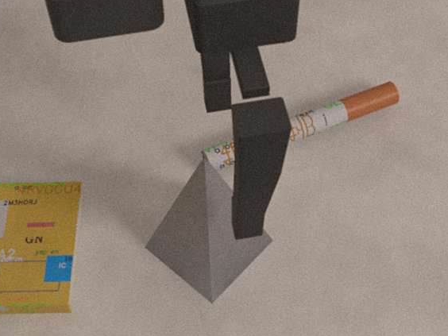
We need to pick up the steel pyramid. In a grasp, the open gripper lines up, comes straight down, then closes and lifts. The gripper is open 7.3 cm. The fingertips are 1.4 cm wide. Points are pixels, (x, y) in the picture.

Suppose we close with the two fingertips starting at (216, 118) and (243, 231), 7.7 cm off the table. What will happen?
It slips out as the fingers close.
